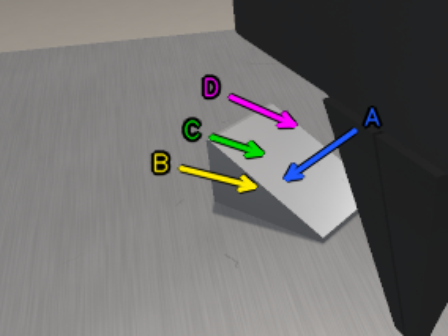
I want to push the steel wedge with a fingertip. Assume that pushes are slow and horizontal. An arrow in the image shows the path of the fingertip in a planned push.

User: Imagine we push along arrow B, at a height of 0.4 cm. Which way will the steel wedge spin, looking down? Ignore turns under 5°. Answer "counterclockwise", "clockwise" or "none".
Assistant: counterclockwise
